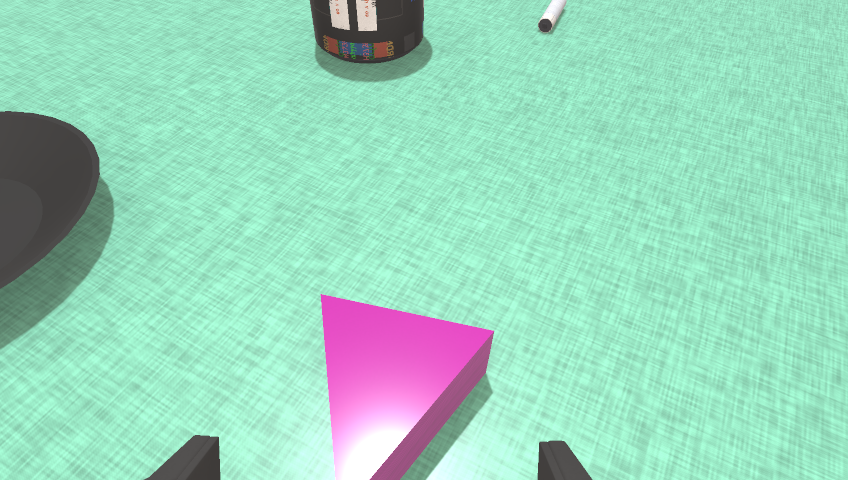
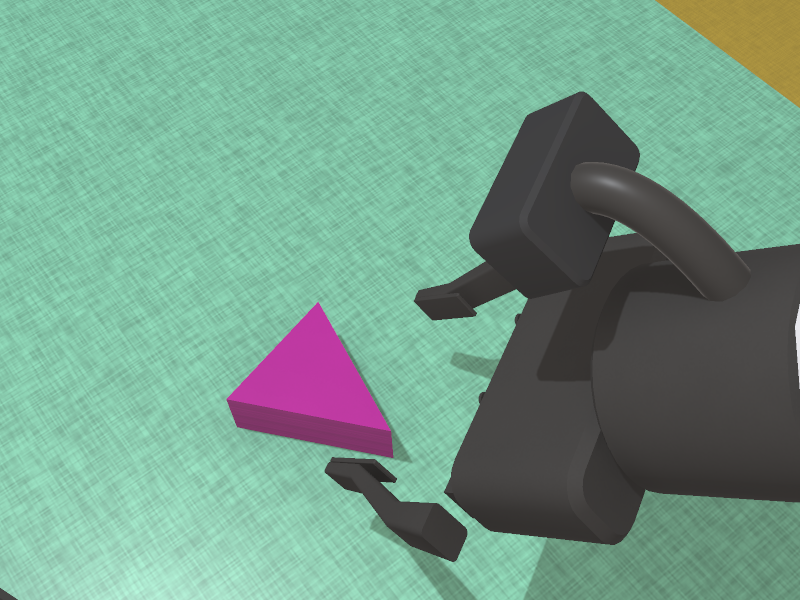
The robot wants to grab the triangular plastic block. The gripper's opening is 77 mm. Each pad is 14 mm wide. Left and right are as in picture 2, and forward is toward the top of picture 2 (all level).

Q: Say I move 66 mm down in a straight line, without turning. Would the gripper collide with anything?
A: Yes.
